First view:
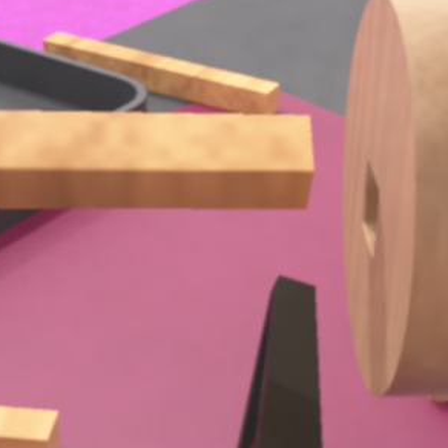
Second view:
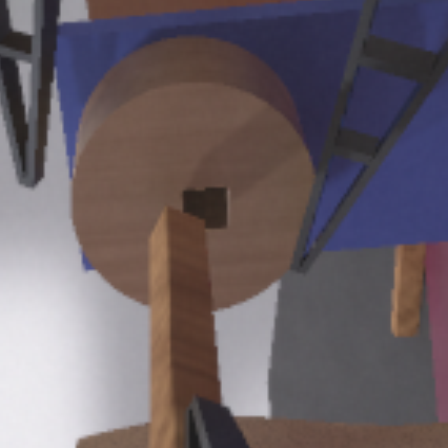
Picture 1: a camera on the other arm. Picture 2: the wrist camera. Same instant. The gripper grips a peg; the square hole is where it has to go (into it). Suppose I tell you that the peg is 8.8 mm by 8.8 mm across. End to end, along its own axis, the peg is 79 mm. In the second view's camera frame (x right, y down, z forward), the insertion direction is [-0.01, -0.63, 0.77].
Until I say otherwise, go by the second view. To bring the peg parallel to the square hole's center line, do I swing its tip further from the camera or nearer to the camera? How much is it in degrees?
0.0°

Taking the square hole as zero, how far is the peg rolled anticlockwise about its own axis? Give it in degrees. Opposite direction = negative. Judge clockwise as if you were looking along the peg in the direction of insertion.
-28.8

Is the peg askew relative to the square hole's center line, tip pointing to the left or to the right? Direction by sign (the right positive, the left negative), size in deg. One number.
0.0

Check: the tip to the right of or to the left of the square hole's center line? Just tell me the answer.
Left

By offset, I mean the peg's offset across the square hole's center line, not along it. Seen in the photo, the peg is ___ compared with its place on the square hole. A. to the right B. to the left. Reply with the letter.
B
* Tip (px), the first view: (307, 162)
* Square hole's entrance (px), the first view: (370, 208)
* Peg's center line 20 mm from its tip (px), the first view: (147, 161)
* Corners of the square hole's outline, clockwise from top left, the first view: (367, 160), (379, 193), (372, 257), (362, 222)
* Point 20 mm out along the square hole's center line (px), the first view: (215, 207)
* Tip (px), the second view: (176, 231)
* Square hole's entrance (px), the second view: (206, 209)
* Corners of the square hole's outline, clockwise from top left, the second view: (183, 190), (227, 187), (229, 228), (186, 231)
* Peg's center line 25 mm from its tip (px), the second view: (180, 294)
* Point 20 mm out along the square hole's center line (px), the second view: (211, 256)
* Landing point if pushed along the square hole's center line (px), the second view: (175, 212)
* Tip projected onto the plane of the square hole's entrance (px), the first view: (374, 163)

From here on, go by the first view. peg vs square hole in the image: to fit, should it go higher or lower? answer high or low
low

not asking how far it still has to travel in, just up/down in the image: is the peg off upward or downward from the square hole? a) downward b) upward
b
